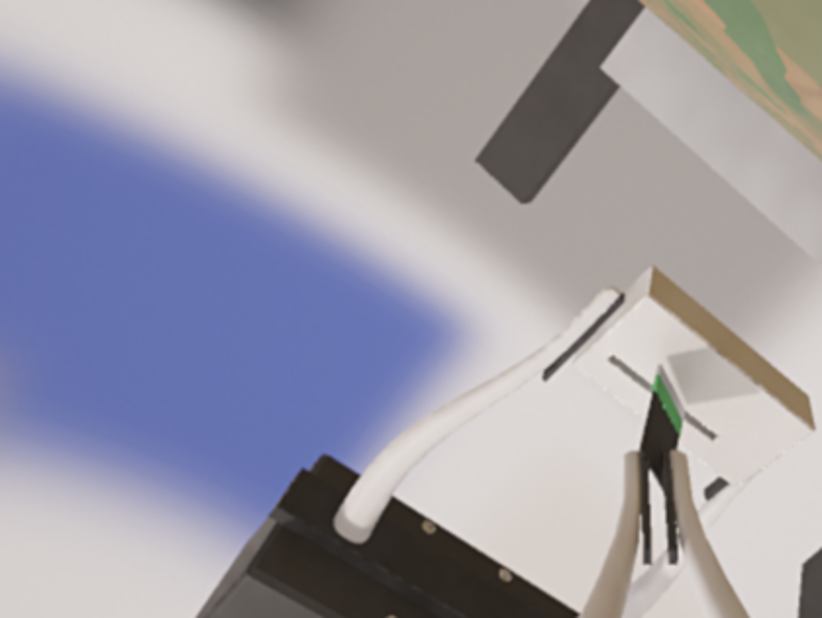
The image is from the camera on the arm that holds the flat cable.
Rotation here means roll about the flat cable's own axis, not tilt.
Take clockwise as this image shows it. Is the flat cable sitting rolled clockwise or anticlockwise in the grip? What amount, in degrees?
anticlockwise, 24 degrees
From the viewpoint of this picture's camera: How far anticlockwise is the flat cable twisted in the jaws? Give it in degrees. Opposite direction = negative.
24
